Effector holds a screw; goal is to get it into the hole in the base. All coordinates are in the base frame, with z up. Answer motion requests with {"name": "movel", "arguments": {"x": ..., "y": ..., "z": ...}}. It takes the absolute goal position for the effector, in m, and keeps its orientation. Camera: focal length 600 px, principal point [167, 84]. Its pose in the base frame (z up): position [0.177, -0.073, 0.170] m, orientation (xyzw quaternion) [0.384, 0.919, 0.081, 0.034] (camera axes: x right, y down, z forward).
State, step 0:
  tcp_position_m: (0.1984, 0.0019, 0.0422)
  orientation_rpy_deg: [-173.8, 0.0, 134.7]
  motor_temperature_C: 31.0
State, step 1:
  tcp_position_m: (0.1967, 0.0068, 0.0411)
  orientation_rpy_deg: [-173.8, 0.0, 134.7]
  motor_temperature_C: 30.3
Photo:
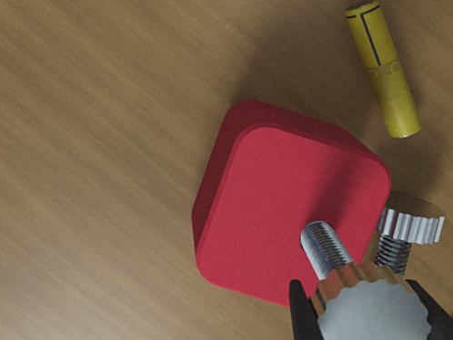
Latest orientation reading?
[-173.8, 0.0, 134.7]

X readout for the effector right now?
0.1967

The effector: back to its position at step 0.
{"name": "movel", "arguments": {"x": 0.1984, "y": 0.0019, "z": 0.0422}}
